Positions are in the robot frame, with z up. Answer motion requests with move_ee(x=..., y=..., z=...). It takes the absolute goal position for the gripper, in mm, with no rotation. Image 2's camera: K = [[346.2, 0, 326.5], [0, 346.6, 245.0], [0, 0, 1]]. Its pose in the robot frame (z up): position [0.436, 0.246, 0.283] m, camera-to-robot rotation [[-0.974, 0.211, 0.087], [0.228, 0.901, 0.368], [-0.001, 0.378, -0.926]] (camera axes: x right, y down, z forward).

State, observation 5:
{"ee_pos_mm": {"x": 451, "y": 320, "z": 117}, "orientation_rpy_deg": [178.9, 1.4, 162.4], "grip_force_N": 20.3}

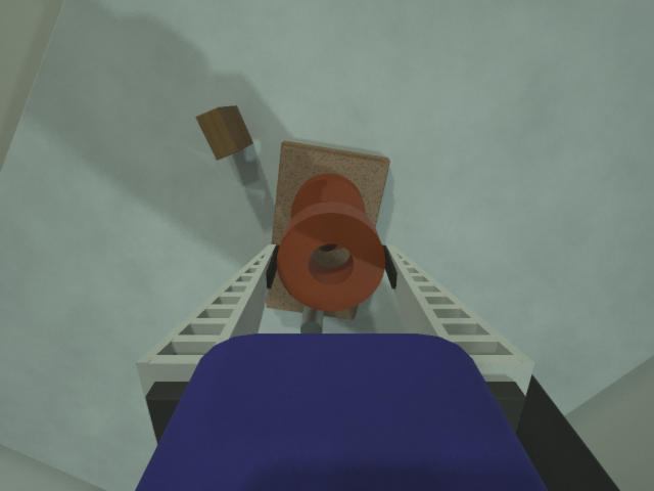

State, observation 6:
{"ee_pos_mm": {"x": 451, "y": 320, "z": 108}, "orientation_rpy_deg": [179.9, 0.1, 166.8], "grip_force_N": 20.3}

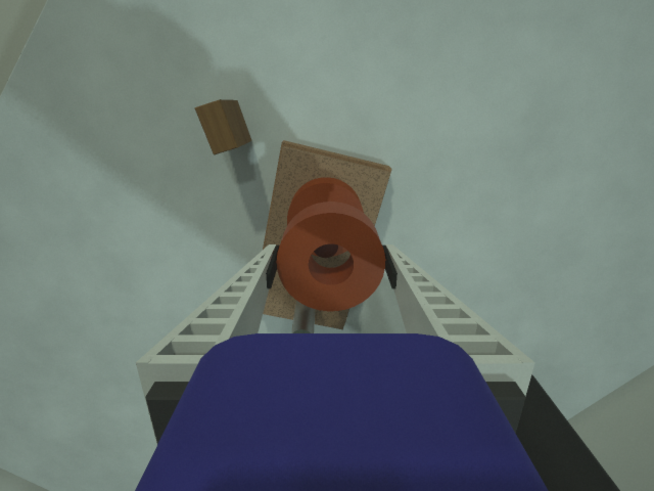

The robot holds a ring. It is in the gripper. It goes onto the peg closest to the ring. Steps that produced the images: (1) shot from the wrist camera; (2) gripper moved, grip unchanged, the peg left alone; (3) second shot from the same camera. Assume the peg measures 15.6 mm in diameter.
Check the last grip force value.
20.3 N
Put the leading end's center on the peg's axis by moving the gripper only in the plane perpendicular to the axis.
move_ee(x=454, y=321, z=108)
